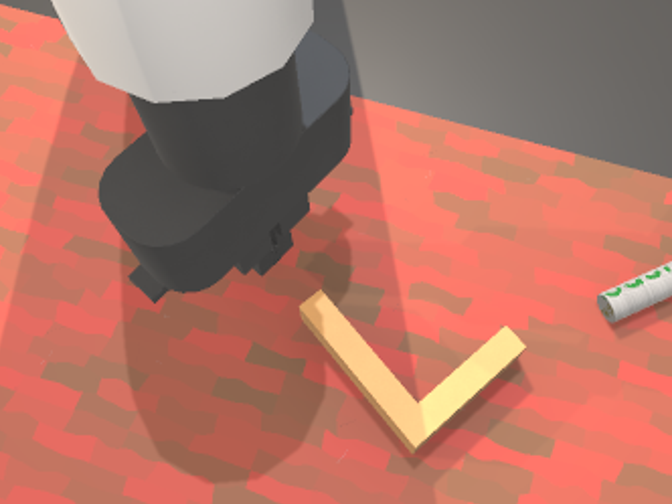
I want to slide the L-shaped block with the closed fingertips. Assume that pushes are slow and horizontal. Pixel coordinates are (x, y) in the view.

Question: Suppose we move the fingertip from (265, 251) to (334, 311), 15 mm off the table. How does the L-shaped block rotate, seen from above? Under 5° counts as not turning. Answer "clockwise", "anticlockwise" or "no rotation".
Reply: no rotation
